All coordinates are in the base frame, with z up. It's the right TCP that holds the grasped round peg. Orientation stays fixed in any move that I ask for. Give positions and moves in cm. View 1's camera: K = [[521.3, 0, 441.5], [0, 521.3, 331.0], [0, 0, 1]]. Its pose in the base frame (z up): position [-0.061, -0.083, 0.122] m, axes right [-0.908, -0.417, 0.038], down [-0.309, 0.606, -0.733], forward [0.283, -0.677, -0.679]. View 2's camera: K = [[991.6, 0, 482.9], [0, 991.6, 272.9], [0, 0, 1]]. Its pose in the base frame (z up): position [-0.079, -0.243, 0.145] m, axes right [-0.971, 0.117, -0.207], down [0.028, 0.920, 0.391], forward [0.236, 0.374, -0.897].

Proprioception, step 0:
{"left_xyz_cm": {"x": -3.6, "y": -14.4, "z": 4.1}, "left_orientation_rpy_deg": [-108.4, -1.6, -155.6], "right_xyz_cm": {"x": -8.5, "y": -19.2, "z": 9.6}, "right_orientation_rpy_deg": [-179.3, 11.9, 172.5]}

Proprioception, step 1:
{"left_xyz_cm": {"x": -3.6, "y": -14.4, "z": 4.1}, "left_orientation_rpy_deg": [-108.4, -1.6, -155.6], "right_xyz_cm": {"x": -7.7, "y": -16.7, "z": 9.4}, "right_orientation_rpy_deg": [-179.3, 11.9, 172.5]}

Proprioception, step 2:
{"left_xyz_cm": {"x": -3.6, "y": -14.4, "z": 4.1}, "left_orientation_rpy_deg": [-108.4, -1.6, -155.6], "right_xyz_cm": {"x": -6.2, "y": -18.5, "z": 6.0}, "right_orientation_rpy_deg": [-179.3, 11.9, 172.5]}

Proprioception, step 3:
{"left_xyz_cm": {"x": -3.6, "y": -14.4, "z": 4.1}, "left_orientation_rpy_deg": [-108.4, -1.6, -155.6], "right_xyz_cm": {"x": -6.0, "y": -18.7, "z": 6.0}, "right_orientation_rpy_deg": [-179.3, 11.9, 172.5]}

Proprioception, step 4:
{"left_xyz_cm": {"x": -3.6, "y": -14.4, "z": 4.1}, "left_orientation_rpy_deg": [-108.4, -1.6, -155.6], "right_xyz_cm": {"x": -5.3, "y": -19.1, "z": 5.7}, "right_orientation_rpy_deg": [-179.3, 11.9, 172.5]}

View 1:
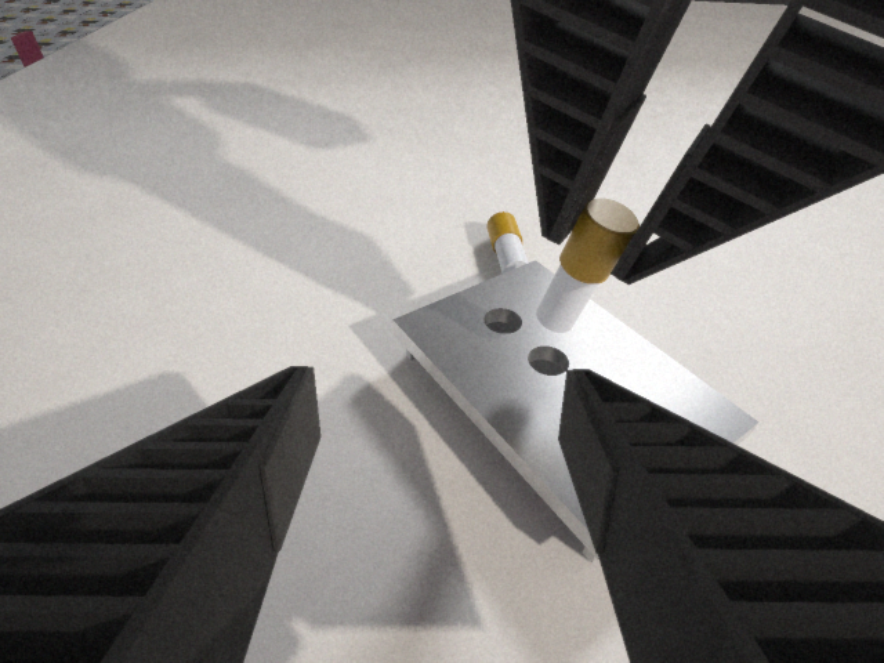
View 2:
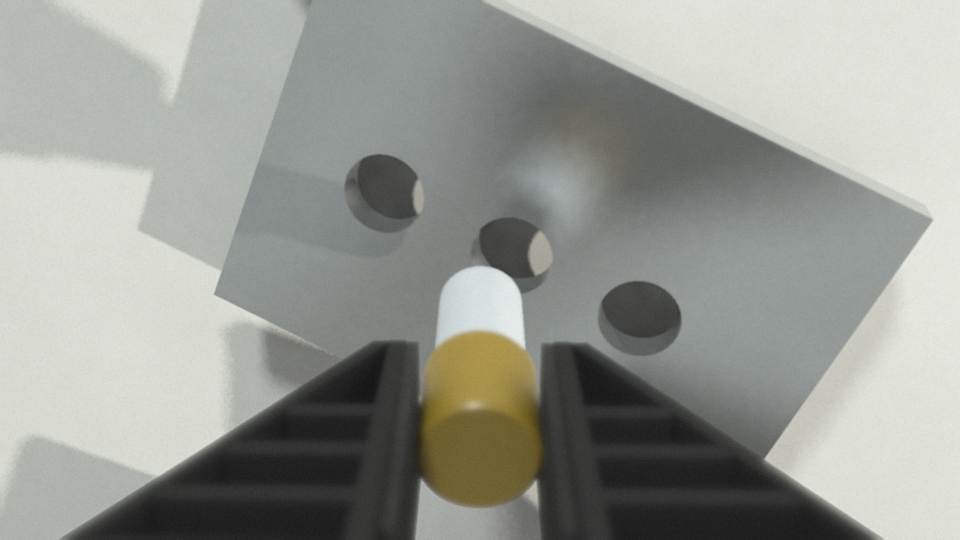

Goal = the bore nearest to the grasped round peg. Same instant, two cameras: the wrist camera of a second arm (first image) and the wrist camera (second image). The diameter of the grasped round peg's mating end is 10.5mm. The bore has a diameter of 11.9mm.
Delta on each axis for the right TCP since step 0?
{"x": 3.2, "y": 0.1, "z": -3.9}
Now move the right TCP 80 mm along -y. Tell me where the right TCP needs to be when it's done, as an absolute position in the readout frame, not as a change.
{"x": -5.3, "y": -27.1, "z": 5.7}
